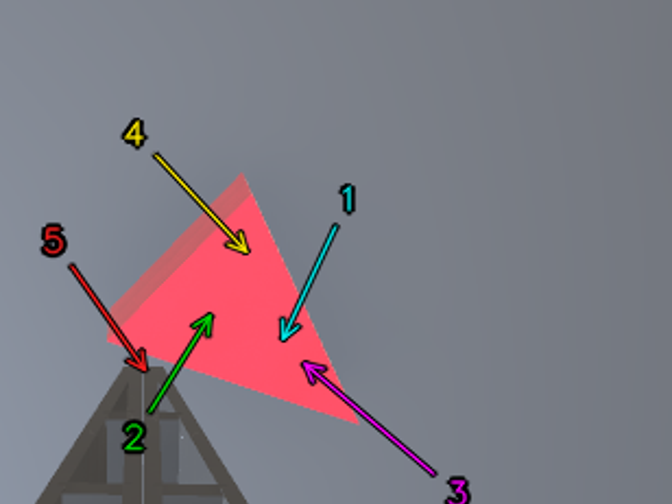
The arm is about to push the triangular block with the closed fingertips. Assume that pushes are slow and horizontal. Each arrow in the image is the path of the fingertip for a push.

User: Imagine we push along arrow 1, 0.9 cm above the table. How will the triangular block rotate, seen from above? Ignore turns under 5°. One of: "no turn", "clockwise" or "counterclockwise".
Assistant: clockwise
